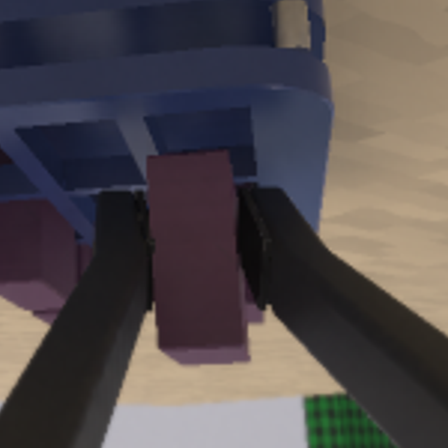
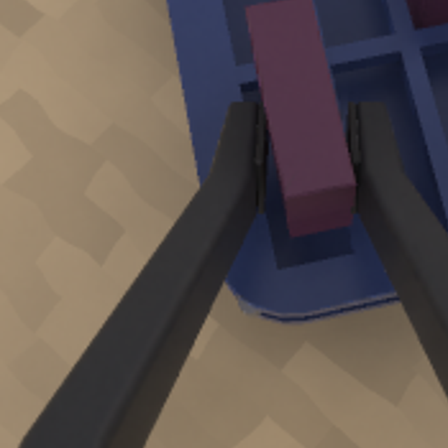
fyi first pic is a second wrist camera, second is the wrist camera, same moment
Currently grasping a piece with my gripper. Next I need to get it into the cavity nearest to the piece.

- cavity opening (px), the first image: (205, 149)
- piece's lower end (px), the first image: (195, 179)
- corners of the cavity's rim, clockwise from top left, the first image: (142, 116), (250, 106), (257, 176), (170, 182)
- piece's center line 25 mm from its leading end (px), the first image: (206, 332)
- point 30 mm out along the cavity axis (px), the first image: (218, 334)
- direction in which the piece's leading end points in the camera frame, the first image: [-0.03, -0.97, 0.26]
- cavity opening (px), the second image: (294, 165)
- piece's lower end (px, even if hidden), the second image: (301, 144)
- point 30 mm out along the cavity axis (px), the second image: (291, 119)
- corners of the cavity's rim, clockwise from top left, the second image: (239, 83), (311, 69), (354, 253), (277, 270)
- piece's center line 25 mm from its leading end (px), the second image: (298, 99)
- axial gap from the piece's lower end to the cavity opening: 4.1 mm
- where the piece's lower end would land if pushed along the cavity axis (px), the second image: (302, 150)
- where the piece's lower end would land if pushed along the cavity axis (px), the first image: (193, 154)
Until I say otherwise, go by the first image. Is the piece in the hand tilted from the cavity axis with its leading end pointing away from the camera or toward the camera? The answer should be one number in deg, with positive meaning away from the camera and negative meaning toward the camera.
-2
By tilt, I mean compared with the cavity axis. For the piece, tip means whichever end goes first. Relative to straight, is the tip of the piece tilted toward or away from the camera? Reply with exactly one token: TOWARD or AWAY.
TOWARD
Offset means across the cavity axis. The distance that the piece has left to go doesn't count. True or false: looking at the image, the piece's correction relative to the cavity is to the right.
True
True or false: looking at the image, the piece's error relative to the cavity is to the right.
False
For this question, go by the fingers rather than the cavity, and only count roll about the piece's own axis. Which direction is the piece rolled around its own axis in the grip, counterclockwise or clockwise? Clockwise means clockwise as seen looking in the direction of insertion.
counterclockwise
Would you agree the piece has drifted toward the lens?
No
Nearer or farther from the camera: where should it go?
nearer
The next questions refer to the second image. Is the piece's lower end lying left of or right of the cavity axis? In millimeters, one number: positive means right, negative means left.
+1.7
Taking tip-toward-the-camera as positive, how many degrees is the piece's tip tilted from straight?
2 degrees
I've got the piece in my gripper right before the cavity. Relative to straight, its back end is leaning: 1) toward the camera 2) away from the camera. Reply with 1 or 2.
2
